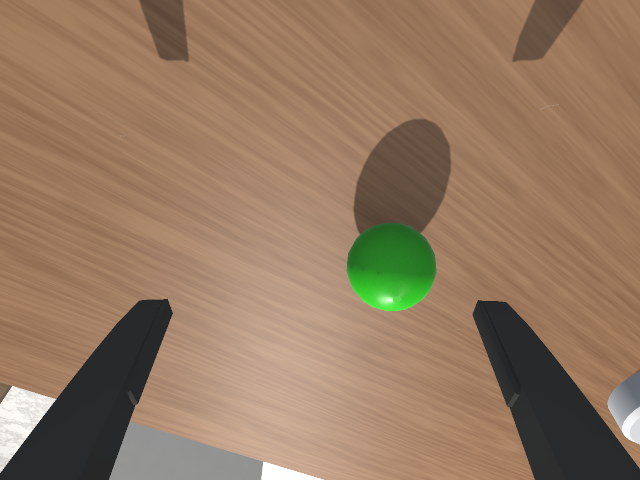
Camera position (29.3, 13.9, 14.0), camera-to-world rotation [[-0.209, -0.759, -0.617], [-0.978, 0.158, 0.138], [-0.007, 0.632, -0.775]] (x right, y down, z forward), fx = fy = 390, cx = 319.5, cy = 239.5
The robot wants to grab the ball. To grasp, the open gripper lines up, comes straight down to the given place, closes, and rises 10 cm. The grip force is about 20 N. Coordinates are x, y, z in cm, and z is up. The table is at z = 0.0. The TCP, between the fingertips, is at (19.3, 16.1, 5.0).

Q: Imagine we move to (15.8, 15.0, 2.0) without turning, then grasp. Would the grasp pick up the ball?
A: No

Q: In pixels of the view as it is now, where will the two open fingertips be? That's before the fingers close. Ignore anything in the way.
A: (245, 300) and (474, 301)
